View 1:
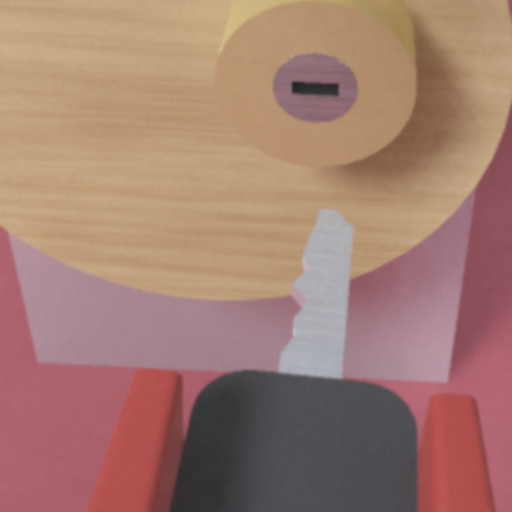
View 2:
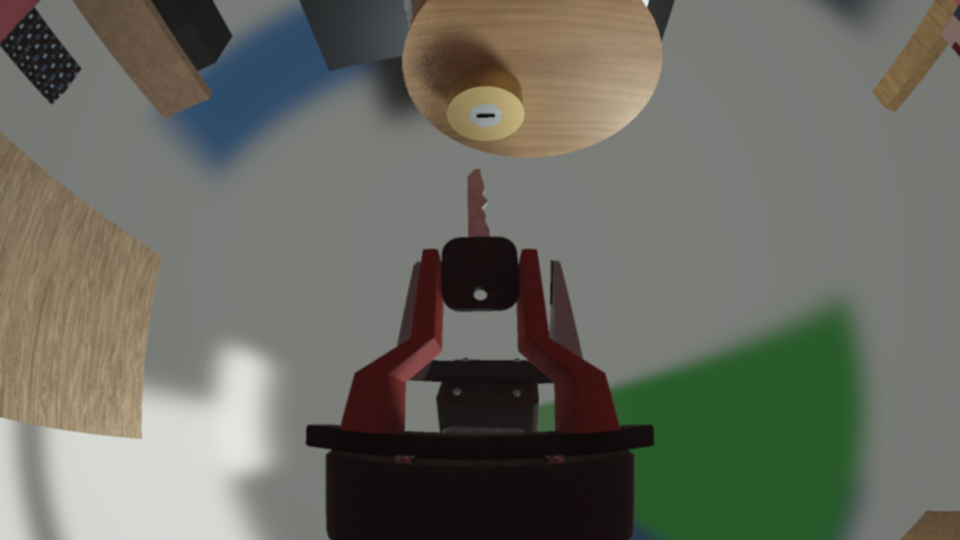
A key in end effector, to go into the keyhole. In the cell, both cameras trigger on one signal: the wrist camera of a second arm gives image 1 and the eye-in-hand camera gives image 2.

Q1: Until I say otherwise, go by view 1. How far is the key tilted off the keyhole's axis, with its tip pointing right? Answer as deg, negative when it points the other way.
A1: 1
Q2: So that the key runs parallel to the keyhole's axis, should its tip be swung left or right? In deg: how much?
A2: left, 1°
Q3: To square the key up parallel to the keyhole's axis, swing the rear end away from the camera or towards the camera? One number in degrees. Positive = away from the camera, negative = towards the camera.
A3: 0
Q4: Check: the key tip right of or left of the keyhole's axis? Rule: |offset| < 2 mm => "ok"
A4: right
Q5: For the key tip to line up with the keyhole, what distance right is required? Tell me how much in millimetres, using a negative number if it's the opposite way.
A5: -3.2
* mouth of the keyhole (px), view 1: (315, 88)
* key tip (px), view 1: (327, 215)
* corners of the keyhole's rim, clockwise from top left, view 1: (291, 80), (339, 83), (338, 96), (291, 94)
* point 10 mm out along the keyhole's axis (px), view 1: (311, 129)
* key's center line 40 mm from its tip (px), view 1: (295, 501)
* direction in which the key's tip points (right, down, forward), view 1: [0.06, -0.60, 0.80]
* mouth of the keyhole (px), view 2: (485, 115)
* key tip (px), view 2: (477, 170)
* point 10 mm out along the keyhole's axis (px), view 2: (485, 133)
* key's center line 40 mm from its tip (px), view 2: (480, 280)
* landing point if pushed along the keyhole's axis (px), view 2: (477, 115)
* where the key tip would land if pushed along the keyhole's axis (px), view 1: (336, 89)
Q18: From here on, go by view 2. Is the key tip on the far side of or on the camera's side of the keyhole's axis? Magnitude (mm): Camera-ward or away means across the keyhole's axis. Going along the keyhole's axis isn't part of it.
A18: far side, 0.2 mm
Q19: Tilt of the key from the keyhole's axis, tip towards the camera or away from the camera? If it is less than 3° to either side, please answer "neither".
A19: neither
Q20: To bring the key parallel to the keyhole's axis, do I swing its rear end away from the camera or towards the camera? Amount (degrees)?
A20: 0°
